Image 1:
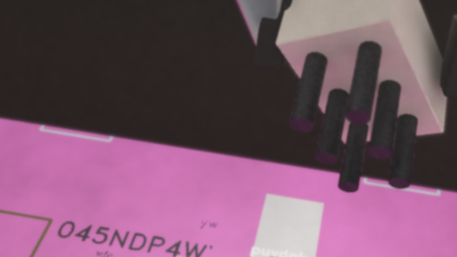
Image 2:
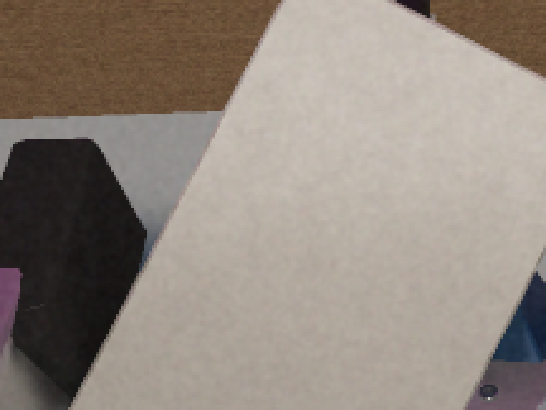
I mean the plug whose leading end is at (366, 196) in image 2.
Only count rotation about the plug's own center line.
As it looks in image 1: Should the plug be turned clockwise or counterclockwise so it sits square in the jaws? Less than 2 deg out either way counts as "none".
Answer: clockwise
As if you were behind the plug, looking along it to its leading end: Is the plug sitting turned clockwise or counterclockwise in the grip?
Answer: clockwise
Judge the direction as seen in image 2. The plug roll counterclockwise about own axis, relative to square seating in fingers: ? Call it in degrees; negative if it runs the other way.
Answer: -28
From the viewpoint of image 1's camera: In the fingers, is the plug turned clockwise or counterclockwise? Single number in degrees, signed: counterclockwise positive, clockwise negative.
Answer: 28
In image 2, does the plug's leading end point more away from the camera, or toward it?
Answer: away
